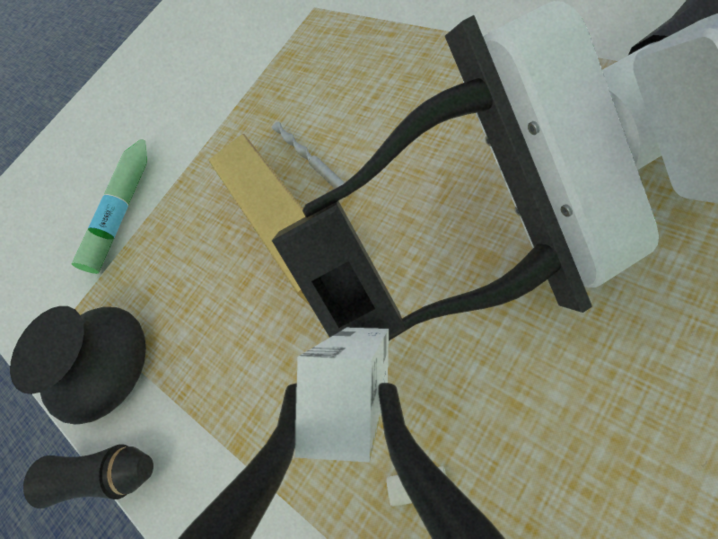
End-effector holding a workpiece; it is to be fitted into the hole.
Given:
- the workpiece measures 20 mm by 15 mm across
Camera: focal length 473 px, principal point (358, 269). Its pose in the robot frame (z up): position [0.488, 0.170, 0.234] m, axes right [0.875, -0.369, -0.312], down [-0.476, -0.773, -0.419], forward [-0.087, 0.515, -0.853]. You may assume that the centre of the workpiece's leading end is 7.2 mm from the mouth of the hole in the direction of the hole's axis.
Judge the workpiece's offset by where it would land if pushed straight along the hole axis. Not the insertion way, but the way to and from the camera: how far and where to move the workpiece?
21.1 mm closer to the camera

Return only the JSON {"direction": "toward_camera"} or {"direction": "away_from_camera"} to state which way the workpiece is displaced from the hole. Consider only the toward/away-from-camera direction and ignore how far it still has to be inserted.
{"direction": "away_from_camera"}

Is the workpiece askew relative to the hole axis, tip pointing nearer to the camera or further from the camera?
further

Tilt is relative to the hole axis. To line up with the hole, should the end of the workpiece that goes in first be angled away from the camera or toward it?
toward

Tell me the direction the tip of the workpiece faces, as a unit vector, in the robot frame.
[-0.01, 0.44, -0.90]

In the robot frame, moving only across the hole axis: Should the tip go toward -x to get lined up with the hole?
no

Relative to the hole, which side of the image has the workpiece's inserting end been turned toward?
Right

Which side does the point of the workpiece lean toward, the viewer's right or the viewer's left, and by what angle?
The viewer's right, 7°

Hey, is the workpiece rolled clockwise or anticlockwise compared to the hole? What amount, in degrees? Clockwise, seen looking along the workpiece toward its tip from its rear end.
29° clockwise
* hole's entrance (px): (343, 295)
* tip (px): (367, 356)
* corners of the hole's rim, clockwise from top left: (311, 281), (348, 261), (375, 308), (338, 328)
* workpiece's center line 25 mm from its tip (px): (359, 368)
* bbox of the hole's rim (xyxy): [311, 261, 375, 328]
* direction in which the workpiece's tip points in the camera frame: [0.11, 0.04, 0.99]
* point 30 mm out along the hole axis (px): (343, 324)
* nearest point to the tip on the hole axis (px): (343, 301)
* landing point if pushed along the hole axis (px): (366, 348)
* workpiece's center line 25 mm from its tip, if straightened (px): (371, 391)
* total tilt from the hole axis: 18°
